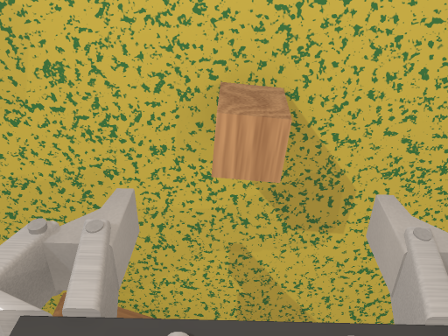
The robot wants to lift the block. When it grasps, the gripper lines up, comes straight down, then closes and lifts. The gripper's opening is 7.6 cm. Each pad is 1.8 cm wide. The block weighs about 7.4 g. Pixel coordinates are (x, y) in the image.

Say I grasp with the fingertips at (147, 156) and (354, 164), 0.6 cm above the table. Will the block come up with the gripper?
Yes.
